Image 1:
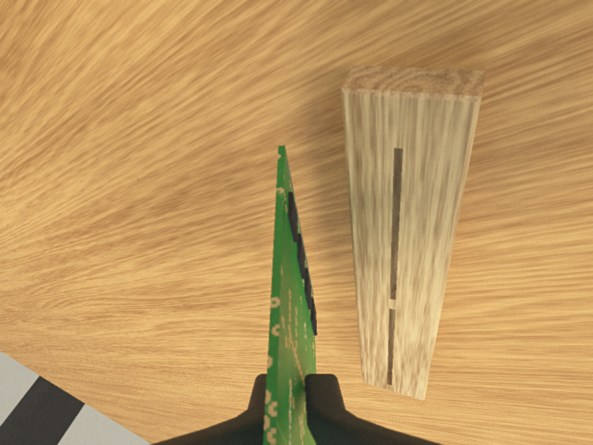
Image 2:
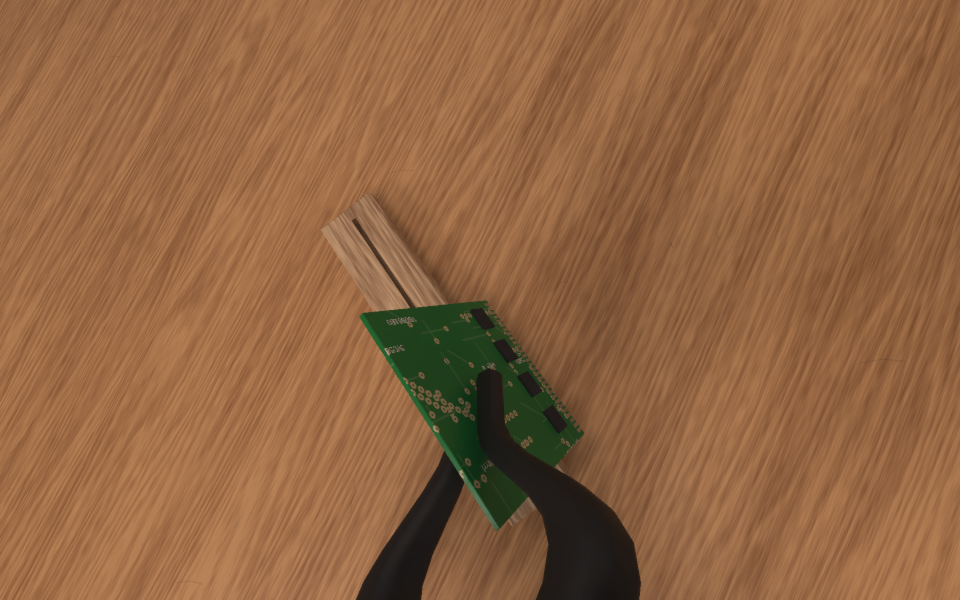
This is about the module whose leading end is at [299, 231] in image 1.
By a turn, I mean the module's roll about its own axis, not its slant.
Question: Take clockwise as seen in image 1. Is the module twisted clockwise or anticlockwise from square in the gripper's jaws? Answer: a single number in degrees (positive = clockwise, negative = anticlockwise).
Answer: -8

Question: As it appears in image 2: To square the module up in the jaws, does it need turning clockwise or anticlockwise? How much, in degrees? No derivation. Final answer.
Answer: Clockwise, 8°

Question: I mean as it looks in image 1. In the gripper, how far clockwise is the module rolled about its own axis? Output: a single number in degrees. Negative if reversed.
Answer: -8
